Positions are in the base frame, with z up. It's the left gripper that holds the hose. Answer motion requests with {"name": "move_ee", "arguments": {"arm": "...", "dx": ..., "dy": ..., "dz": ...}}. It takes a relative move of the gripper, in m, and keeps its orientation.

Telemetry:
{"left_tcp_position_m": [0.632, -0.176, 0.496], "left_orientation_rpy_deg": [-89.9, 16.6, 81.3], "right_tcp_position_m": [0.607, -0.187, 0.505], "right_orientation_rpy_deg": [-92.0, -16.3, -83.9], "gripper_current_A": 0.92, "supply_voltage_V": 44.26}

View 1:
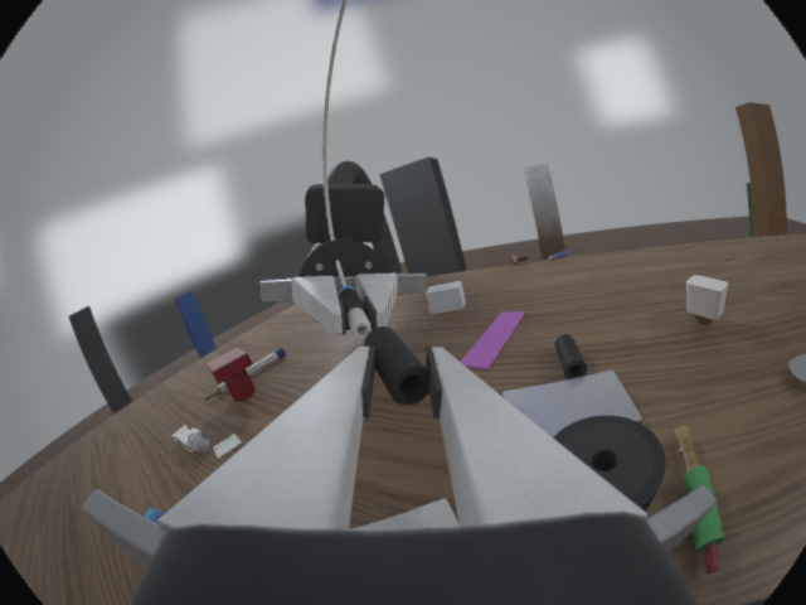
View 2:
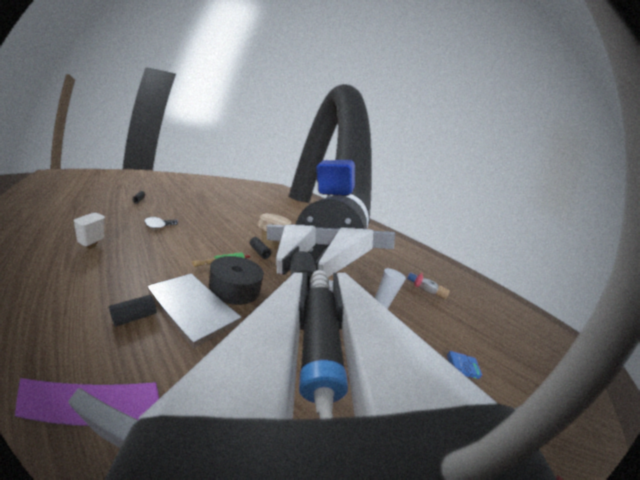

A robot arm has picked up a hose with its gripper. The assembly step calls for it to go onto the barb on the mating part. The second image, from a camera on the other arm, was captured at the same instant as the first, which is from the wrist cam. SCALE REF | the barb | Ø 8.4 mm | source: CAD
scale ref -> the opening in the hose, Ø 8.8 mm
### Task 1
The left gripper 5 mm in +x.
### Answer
{"name": "move_ee", "arguments": {"arm": "left", "dx": 0.005, "dy": 0.000, "dz": 0.000}}
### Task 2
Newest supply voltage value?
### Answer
44.26 V
